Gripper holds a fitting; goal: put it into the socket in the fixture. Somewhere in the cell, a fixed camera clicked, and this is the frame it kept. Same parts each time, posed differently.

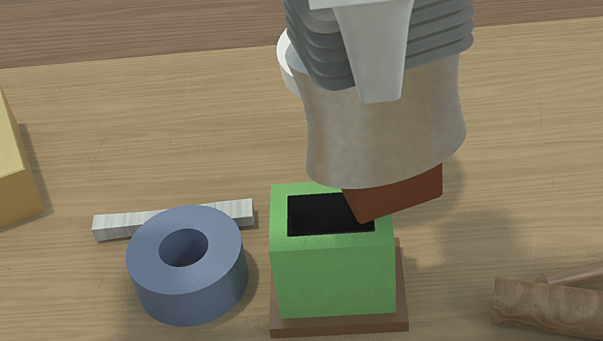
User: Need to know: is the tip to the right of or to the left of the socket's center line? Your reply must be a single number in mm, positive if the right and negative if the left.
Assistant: 21.7
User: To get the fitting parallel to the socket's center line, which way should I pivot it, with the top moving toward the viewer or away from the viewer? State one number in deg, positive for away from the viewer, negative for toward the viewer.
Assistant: 0.6
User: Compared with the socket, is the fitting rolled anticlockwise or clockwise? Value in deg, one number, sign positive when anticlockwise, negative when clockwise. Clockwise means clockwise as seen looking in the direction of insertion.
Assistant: 18.1
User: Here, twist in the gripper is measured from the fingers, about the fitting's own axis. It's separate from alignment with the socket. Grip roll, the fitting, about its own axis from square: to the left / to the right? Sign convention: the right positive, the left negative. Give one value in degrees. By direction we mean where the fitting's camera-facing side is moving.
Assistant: 18.1
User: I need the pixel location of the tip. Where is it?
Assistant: [390, 191]
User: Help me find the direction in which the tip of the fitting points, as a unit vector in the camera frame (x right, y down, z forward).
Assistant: [0.13, 0.70, 0.70]

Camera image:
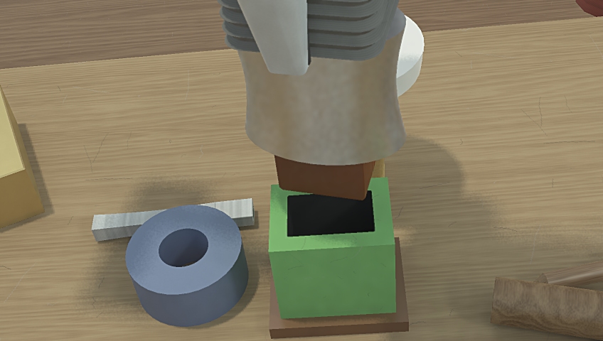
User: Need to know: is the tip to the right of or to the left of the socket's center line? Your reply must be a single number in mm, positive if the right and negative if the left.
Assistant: 0.7
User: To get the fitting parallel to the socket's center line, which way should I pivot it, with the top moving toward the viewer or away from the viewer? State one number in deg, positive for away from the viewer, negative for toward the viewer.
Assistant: 0.0
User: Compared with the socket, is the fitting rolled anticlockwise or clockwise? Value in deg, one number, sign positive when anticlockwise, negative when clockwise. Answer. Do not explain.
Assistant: -15.3
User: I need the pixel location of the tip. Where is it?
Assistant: [328, 176]
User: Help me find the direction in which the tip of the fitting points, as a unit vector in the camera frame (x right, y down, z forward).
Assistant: [0.09, 0.71, 0.69]

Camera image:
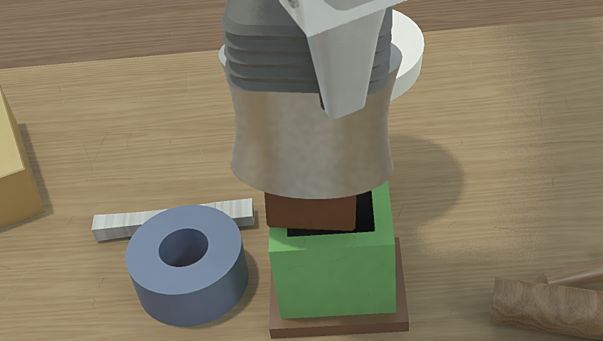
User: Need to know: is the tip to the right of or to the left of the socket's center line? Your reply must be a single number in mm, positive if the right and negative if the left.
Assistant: -6.2
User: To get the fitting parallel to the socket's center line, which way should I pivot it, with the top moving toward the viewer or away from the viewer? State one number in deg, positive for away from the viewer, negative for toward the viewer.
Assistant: -1.3
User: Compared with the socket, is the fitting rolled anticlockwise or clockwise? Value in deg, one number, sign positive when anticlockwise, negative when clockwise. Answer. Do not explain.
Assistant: -4.2
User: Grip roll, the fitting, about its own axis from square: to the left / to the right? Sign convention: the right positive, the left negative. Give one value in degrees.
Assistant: -27.4
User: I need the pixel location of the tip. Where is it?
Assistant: [312, 209]
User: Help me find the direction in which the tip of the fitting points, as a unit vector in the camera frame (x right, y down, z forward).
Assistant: [0.02, 0.74, 0.68]

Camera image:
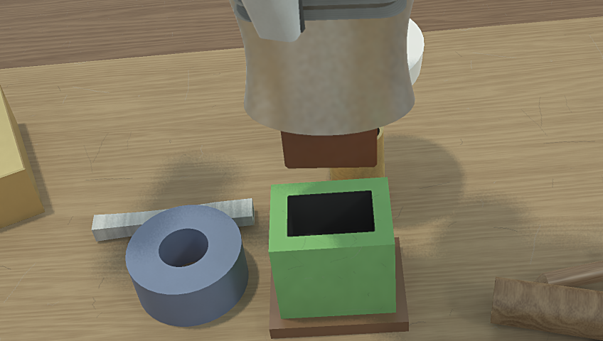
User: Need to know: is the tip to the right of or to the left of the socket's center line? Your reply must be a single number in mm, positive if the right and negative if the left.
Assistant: 2.7
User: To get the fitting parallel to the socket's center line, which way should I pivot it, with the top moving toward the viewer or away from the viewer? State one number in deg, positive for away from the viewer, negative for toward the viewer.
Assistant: 1.9
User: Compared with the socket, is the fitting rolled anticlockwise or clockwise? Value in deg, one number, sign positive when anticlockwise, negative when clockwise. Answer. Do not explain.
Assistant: -2.9
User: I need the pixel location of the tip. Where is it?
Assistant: [331, 147]
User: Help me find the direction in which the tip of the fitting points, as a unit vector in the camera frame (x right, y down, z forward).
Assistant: [0.07, 0.69, 0.72]

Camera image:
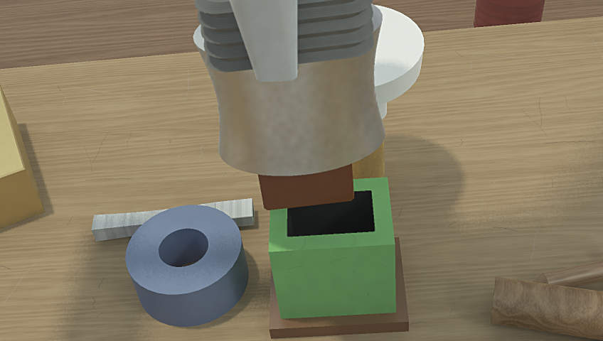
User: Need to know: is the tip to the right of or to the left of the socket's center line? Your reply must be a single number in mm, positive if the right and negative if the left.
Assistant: -7.1
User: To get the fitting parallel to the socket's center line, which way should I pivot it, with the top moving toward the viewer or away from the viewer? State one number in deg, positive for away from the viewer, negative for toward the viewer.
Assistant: 0.0
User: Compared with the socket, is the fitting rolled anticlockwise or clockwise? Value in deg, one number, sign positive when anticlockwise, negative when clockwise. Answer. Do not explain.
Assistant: 4.1
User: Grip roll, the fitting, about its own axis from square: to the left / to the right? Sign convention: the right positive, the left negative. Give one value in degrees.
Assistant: 7.0
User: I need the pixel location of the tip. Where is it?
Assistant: [307, 185]
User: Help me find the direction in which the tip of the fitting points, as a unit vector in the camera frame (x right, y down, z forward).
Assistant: [0.09, 0.71, 0.69]

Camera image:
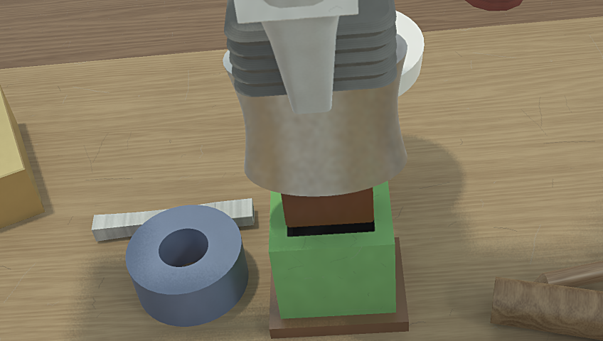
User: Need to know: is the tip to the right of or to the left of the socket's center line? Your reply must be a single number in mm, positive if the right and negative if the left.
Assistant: 0.0
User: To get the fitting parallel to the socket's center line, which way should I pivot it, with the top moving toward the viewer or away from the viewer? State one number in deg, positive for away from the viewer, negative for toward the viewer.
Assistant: 0.0
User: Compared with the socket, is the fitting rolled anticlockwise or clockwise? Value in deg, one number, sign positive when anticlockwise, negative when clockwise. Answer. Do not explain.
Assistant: 0.0
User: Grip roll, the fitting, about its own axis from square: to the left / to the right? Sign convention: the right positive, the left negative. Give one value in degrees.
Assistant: 0.0
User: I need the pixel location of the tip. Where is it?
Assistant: [329, 204]
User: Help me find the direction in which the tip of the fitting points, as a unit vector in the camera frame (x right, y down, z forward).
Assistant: [0.09, 0.71, 0.69]
